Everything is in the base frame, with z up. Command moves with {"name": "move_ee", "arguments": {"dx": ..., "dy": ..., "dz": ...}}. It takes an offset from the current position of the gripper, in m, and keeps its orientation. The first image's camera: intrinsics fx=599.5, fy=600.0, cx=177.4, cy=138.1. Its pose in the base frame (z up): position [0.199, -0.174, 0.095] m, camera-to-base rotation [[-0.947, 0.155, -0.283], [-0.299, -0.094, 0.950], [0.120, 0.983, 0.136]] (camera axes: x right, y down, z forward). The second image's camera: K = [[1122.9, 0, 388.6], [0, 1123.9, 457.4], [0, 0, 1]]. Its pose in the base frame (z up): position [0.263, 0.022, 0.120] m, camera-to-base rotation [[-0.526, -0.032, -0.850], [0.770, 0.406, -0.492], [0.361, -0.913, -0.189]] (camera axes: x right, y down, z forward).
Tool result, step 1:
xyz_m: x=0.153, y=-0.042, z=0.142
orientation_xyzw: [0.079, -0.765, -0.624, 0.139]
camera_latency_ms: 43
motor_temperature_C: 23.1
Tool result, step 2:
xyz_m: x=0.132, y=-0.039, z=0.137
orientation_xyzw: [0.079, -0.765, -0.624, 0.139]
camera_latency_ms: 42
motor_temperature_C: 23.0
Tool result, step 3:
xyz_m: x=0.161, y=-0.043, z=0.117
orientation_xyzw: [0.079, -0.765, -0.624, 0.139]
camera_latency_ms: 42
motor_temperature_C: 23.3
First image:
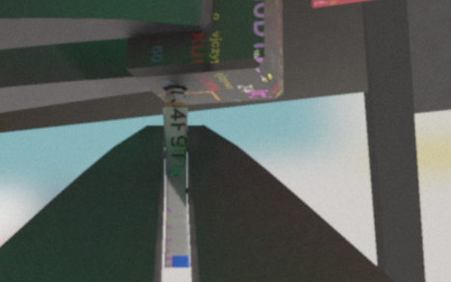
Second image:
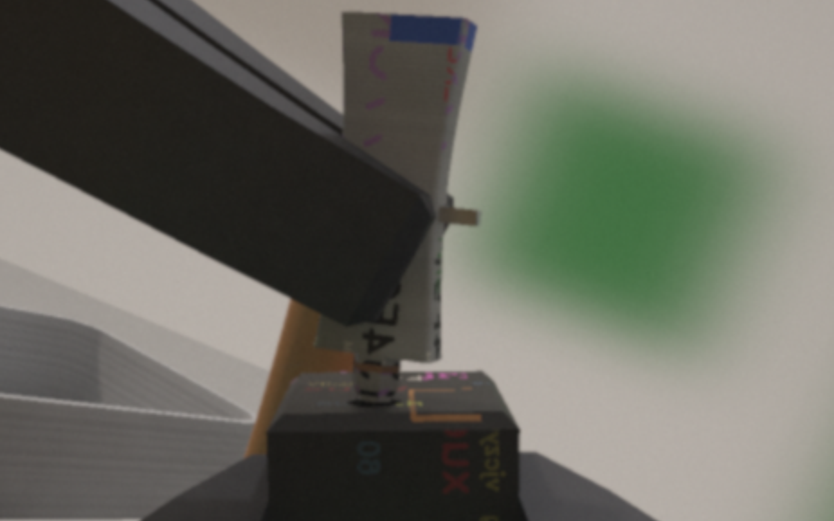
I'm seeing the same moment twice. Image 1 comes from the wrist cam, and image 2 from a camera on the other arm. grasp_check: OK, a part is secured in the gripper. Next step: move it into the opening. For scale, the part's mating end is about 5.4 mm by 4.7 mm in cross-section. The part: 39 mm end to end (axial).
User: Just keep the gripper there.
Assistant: {"name": "move_ee", "arguments": {"dx": 0.000, "dy": 0.000, "dz": 0.000}}
